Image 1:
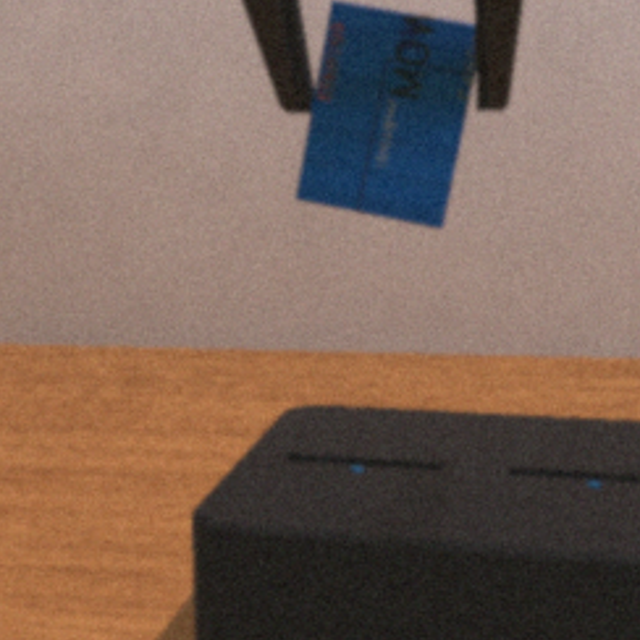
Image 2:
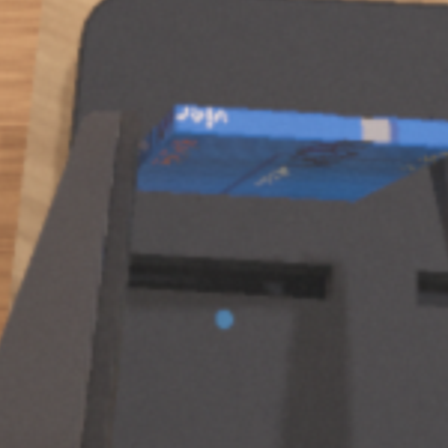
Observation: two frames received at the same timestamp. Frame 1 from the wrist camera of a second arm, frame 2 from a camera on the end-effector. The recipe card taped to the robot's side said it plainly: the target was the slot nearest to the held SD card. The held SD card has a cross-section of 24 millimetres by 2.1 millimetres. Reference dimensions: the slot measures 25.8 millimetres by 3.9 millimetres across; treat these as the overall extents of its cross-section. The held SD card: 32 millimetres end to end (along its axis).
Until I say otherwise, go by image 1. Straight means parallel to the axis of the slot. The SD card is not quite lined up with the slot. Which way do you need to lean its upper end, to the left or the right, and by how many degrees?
To the left, 11°

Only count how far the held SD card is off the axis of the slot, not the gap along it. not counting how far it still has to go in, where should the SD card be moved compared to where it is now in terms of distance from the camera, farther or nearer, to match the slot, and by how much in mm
nearer, 4.3 mm

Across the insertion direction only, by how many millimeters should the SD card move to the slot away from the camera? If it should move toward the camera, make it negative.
-4.3 mm

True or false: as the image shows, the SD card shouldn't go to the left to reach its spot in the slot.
False

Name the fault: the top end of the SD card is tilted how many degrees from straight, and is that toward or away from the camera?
2 degrees toward the camera

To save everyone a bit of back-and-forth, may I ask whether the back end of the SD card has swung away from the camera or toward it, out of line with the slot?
Toward
